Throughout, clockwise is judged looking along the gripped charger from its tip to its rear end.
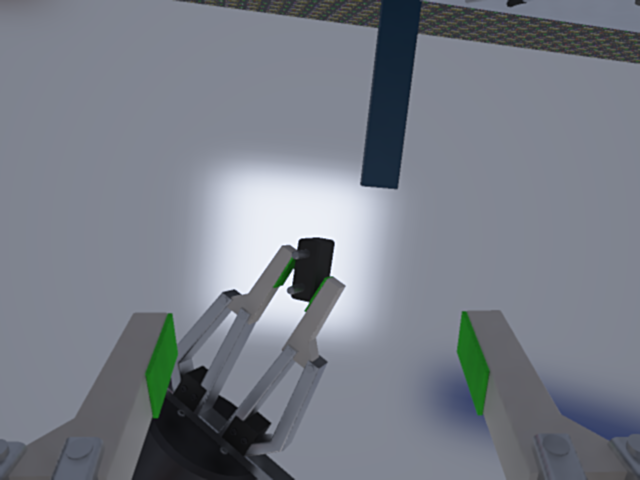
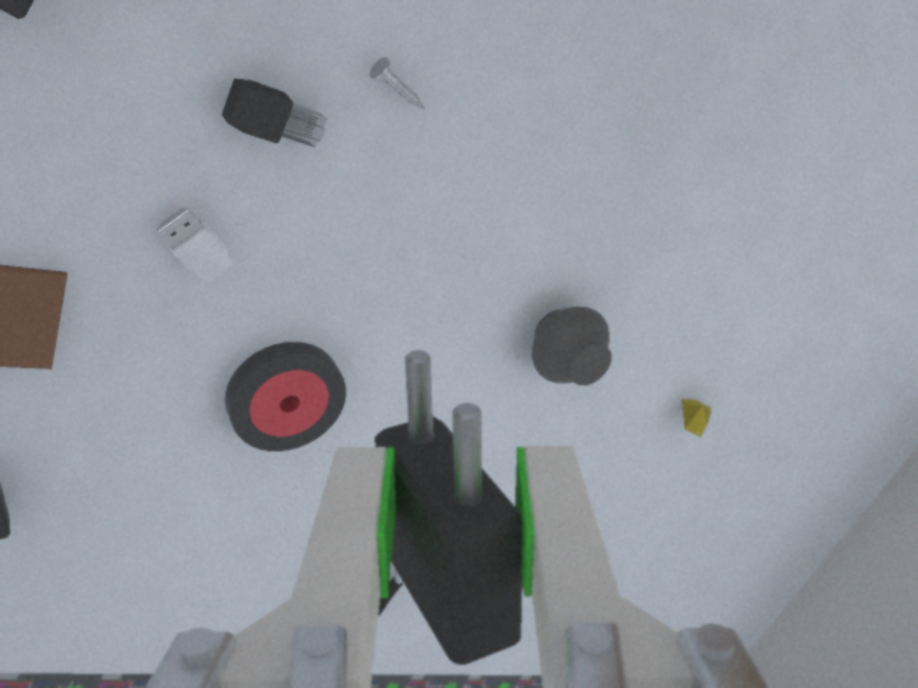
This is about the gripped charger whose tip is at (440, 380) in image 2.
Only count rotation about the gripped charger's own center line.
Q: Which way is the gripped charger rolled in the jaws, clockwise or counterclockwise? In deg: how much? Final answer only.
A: counterclockwise, 25°
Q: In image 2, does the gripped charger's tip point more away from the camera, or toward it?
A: toward
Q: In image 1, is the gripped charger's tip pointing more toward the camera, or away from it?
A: toward
